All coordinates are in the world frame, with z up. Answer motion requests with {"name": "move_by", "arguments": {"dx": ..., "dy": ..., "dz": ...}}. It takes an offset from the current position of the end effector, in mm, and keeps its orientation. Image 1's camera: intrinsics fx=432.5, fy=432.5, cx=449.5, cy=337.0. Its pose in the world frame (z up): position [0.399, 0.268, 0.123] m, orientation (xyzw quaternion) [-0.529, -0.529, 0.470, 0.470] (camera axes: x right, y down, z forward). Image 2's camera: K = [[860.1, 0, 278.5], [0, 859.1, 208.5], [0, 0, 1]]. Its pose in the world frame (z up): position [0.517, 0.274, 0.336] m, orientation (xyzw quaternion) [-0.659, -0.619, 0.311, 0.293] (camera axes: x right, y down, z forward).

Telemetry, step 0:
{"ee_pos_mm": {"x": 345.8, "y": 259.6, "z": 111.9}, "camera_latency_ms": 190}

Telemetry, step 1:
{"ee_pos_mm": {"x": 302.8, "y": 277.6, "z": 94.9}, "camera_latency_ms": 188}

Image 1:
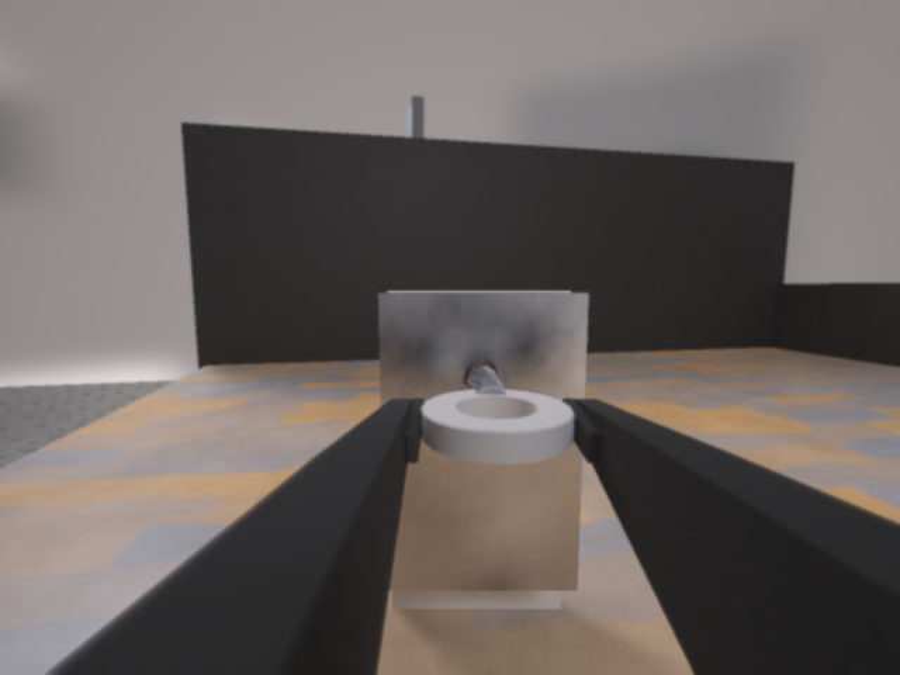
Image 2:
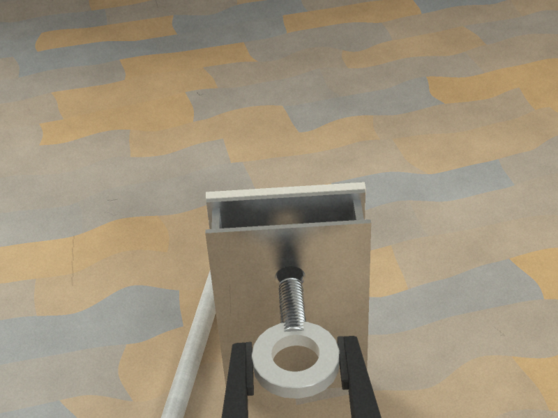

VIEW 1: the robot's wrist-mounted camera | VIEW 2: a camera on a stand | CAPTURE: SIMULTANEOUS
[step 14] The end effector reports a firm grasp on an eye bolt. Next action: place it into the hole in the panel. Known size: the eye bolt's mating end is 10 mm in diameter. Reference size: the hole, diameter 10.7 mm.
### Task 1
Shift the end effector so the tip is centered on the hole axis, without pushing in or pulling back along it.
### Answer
{"name": "move_by", "arguments": {"dx": 0.0, "dy": 0.1, "dz": 0.0}}
